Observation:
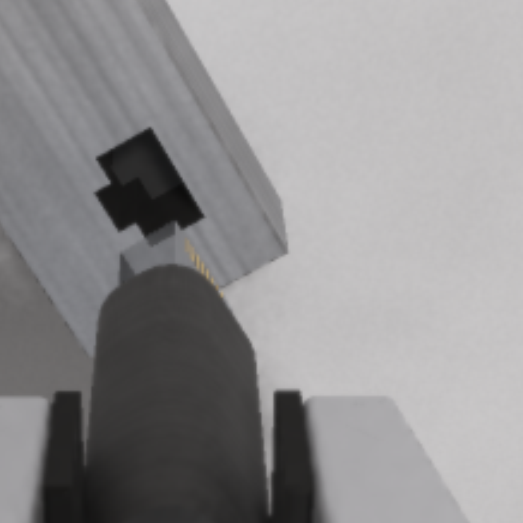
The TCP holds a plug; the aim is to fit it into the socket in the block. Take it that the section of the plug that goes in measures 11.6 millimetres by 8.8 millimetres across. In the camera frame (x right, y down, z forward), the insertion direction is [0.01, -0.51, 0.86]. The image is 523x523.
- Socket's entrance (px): (150, 188)
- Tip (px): (177, 279)
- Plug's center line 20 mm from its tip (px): (177, 364)
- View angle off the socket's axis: 20 degrees
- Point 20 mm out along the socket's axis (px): (148, 258)
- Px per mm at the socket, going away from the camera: 8.6
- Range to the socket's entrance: 19.3 cm
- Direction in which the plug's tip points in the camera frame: [0.01, -0.51, 0.86]
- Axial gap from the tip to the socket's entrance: 14.6 mm
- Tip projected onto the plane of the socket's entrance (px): (176, 227)
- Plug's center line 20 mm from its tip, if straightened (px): (177, 364)
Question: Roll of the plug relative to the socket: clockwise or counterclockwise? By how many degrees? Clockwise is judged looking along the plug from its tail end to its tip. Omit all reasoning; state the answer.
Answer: 2 degrees counterclockwise
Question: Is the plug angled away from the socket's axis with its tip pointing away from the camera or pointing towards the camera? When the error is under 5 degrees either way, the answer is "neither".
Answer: neither
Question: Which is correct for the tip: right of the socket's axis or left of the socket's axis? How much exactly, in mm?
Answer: 3.0 mm right
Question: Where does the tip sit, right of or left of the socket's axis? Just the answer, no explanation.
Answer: Right
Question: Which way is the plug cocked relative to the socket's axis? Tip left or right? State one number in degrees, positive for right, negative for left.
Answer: 0
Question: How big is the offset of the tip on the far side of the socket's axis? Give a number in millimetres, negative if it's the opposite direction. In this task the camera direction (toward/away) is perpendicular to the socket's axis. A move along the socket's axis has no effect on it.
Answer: 4.6
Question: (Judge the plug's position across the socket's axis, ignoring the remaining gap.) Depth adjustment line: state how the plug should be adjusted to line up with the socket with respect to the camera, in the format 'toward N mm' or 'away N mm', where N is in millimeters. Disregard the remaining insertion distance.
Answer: toward 4.6 mm
